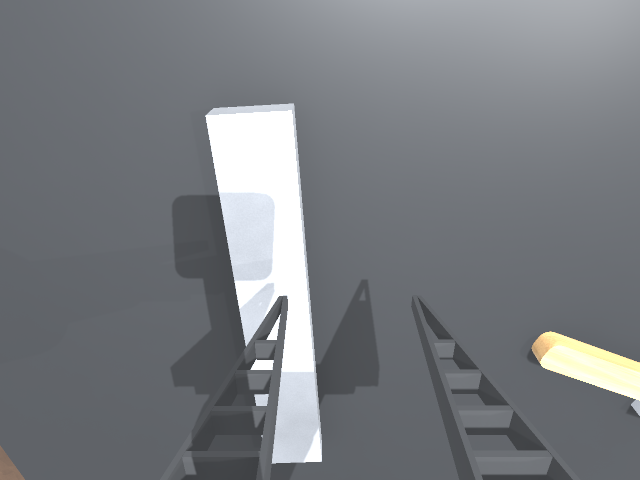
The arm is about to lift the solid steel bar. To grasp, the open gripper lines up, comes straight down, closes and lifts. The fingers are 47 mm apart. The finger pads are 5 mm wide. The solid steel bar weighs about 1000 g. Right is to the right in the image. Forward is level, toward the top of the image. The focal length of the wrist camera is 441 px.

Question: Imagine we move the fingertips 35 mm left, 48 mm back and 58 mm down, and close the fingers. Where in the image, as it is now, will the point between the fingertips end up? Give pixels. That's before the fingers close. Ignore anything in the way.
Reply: (278, 310)

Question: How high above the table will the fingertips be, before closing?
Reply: 8 mm

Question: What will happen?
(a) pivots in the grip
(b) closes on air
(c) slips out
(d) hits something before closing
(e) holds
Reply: e
